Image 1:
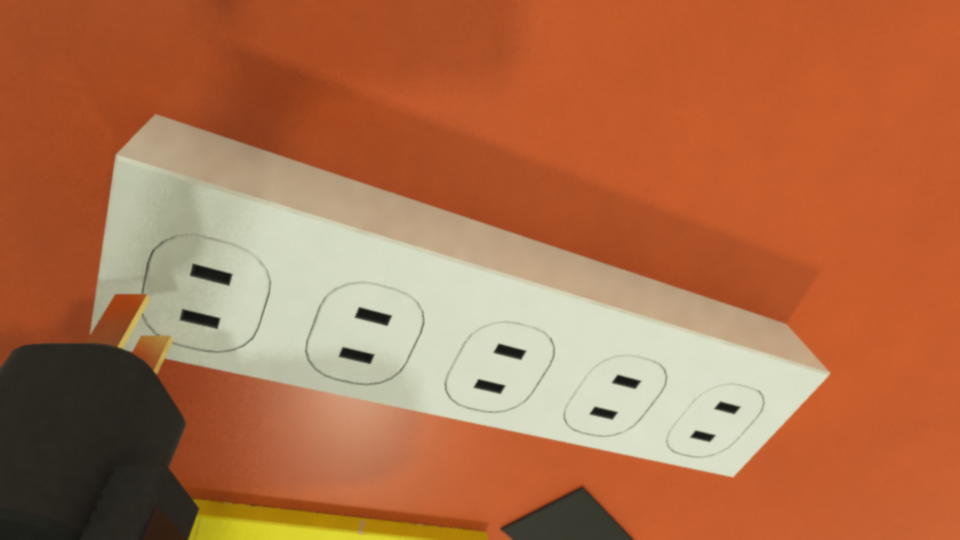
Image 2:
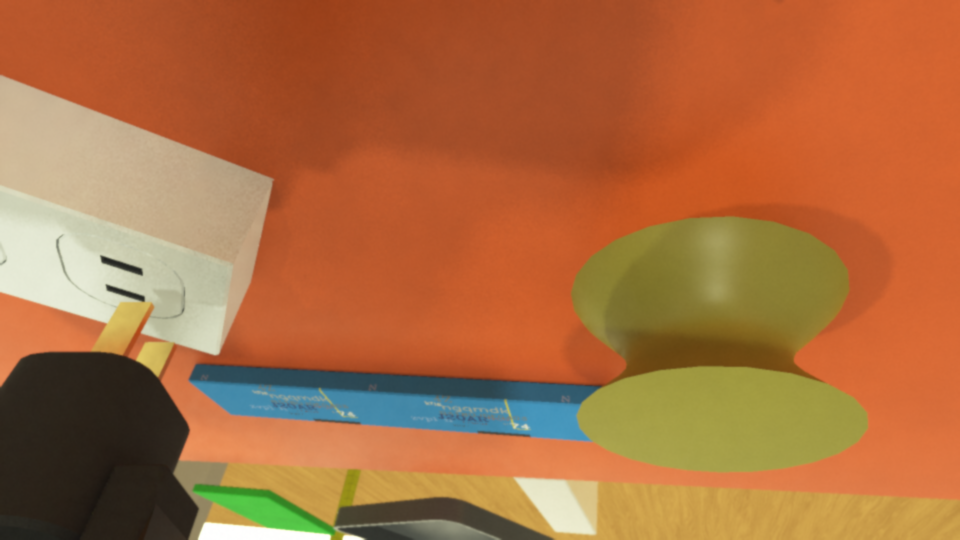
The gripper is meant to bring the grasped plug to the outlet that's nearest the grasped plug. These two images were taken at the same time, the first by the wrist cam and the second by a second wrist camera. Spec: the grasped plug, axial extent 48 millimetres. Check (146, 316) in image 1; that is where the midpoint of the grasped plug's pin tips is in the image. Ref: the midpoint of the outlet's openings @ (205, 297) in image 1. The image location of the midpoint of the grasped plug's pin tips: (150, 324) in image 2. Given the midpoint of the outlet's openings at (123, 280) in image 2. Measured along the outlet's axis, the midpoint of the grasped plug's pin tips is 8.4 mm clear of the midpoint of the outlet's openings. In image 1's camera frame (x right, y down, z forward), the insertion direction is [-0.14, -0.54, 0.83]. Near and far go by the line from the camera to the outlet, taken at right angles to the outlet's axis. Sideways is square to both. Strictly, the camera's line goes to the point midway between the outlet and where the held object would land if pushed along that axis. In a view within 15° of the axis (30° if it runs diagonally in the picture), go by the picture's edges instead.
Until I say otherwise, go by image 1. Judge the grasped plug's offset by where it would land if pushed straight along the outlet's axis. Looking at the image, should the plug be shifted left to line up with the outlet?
No
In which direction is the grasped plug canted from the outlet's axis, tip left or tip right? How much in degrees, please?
right, 0.5 degrees
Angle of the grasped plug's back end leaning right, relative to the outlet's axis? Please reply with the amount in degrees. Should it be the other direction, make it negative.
-0.5
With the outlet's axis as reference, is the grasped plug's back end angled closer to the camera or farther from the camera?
farther
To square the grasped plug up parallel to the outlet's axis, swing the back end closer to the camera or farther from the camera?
closer
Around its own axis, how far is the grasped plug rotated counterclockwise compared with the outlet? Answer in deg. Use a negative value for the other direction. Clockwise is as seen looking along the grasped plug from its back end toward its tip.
25.0
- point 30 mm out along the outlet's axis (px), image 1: (163, 395)
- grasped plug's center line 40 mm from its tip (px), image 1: (41, 508)
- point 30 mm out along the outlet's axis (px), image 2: (45, 412)
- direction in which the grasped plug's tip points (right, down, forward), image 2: [0.00, -0.69, 0.72]
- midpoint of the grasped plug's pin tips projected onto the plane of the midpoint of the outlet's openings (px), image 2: (168, 290)
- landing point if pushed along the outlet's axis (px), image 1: (159, 292)
